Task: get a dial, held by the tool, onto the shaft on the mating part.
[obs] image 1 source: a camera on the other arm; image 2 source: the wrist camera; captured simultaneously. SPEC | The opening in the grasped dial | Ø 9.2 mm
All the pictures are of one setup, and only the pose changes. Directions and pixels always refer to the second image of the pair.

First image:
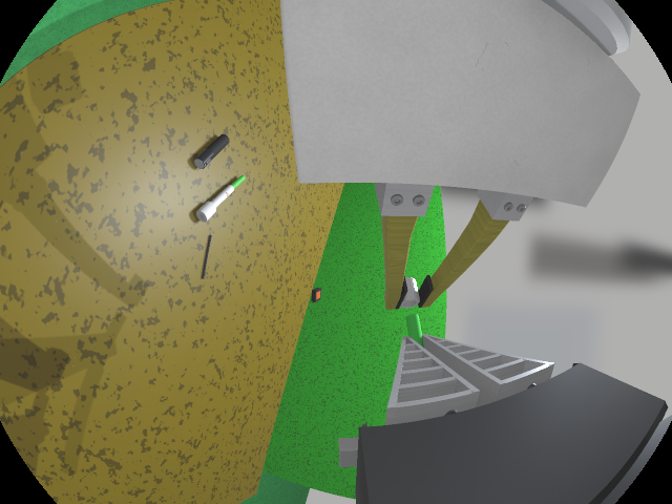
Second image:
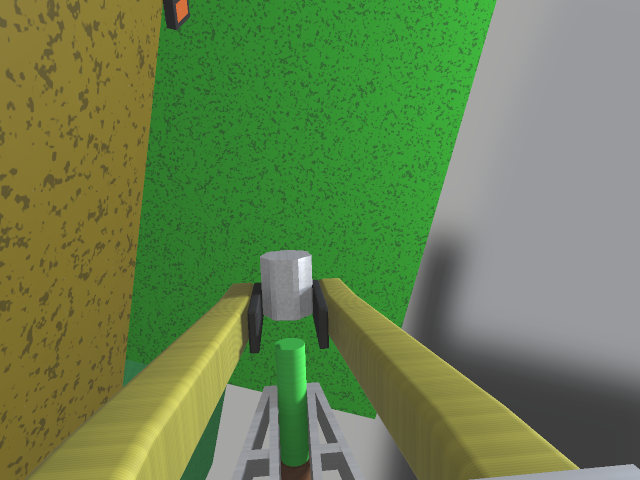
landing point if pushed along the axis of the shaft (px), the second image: [289, 343]
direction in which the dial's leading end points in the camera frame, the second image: [0.03, 0.98, 0.17]
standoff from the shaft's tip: 9.8 mm

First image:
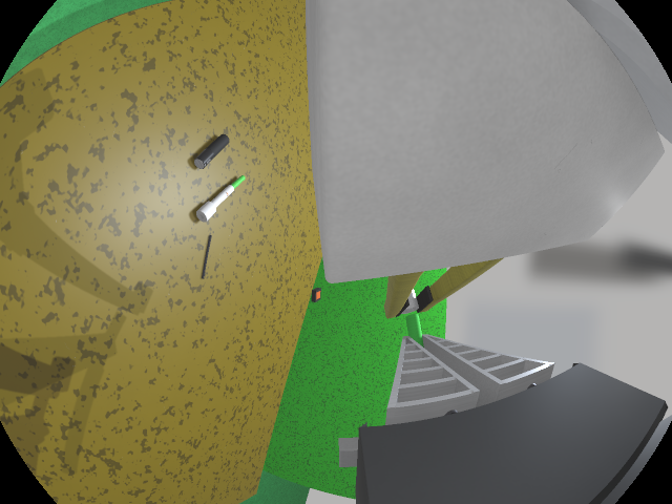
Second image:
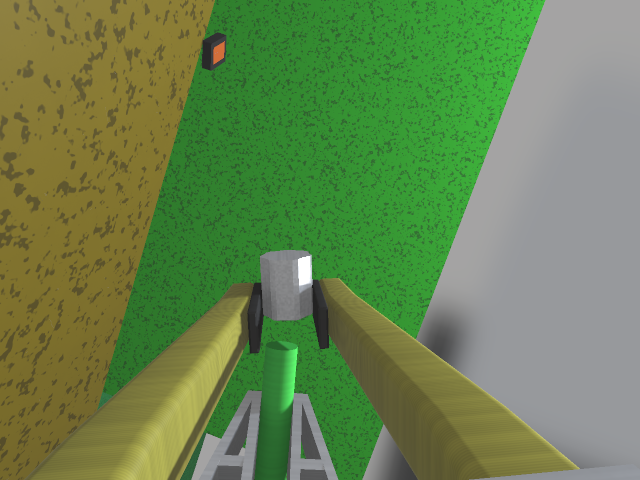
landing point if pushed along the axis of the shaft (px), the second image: [286, 338]
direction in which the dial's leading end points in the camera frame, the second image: [0.03, 0.98, 0.17]
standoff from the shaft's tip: 7.8 mm

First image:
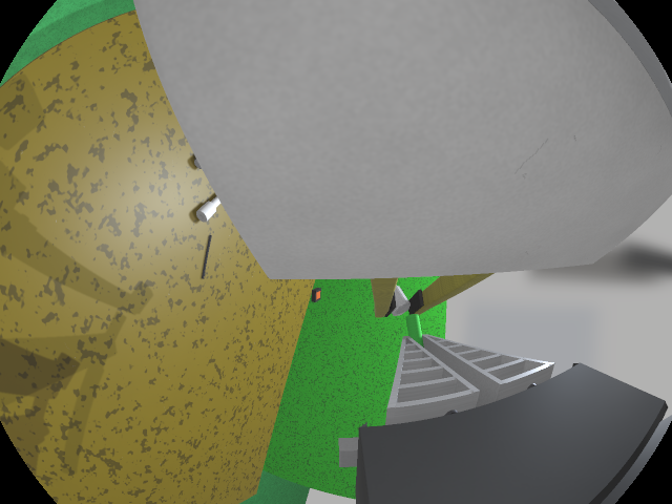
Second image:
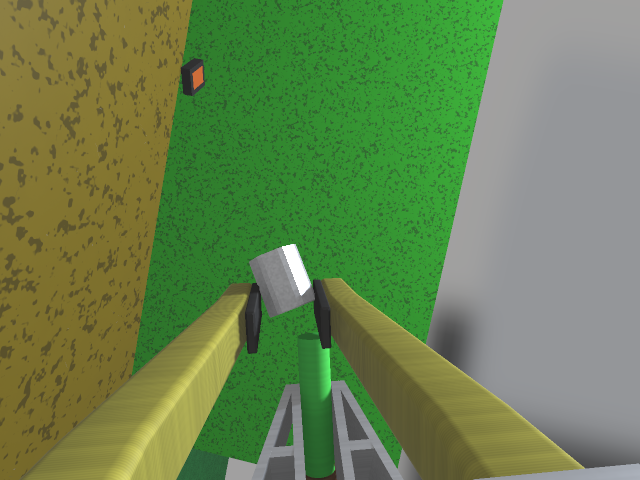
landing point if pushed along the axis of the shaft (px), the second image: [294, 333]
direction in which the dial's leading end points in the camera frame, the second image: [0.37, 0.92, -0.11]
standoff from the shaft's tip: 7.4 mm

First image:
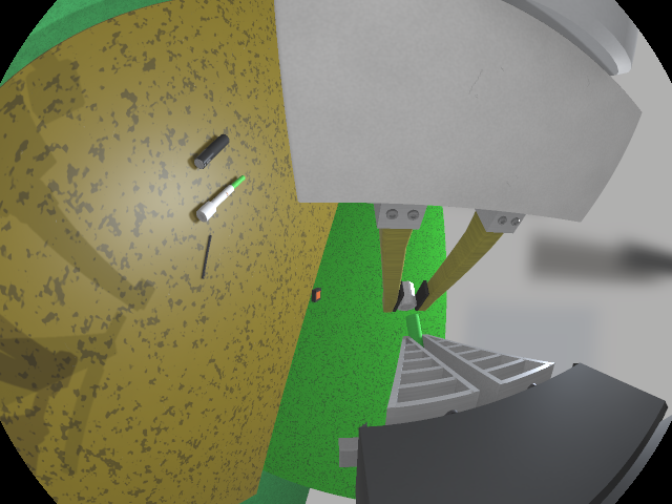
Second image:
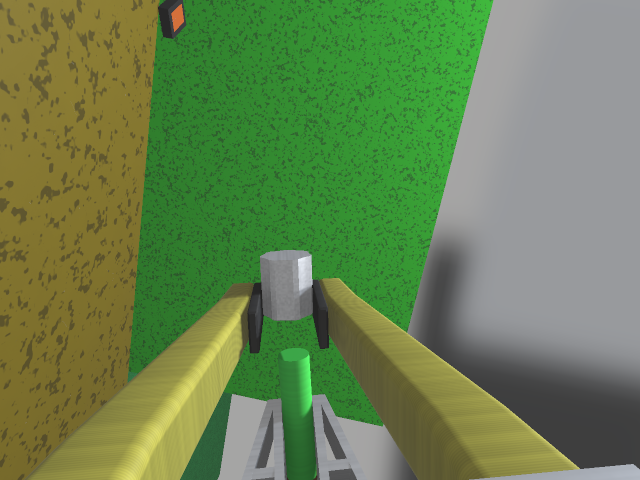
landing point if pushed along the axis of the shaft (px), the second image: [290, 345]
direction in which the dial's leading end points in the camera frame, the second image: [0.03, 0.98, 0.17]
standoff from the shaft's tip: 10.3 mm

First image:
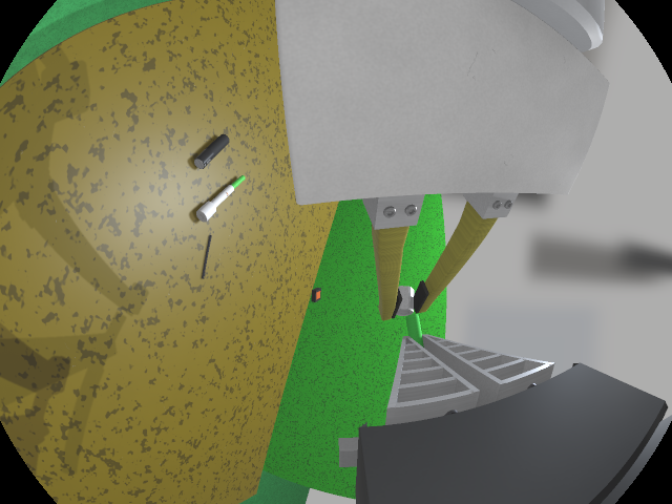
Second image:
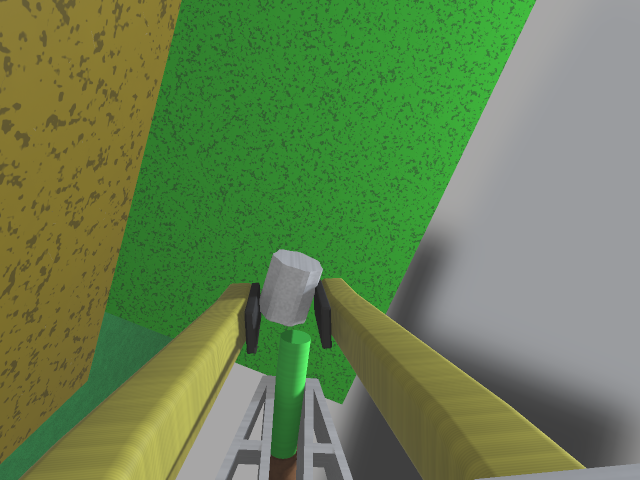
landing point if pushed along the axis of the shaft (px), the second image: [279, 329]
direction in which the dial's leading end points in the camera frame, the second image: [-0.30, 0.92, 0.27]
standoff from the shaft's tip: 5.2 mm

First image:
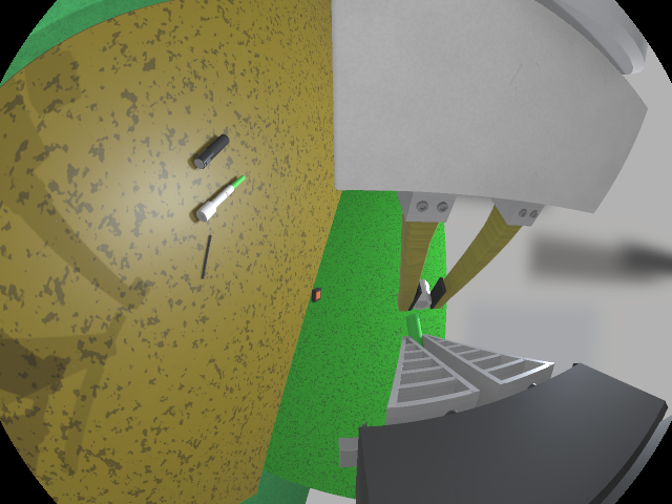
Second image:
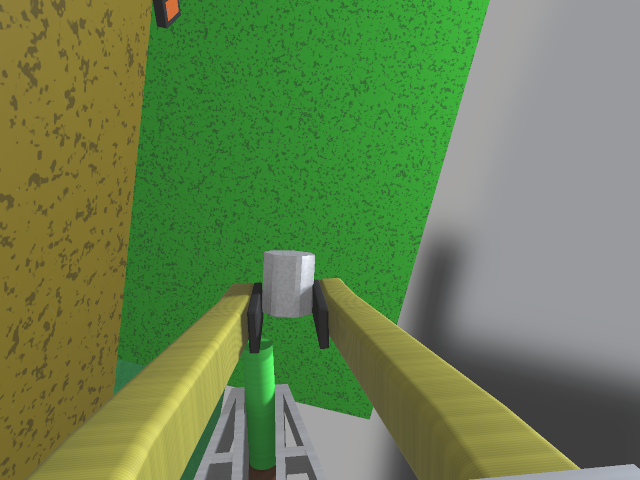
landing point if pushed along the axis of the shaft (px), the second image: [288, 340]
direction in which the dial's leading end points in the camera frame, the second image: [-0.06, 1.00, 0.07]
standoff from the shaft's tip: 9.0 mm
